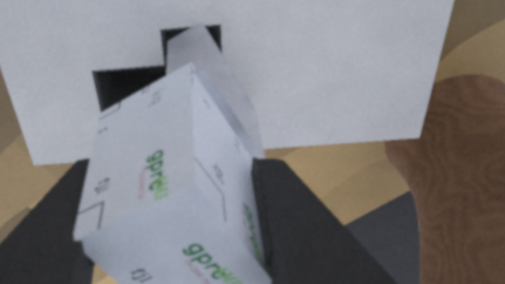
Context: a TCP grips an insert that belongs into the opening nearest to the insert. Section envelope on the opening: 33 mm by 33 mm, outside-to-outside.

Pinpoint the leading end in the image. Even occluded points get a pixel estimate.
(182, 90)
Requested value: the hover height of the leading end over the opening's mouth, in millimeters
0.6 mm
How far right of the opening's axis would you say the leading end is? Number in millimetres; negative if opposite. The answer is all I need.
6.2
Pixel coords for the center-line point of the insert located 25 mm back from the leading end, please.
(182, 144)
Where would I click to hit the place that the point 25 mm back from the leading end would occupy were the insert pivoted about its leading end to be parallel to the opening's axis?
(182, 144)
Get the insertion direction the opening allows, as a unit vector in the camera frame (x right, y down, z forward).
[0.00, -0.64, 0.77]
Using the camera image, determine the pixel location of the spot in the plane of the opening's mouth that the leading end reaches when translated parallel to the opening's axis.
(182, 89)
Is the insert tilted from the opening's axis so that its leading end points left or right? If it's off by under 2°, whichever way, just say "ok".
ok
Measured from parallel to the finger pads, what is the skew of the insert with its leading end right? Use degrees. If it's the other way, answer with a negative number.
0
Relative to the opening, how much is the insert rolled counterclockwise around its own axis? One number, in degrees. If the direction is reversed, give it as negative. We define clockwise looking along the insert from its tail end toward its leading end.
27
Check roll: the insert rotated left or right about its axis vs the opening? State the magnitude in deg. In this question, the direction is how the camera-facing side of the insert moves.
left, 27°
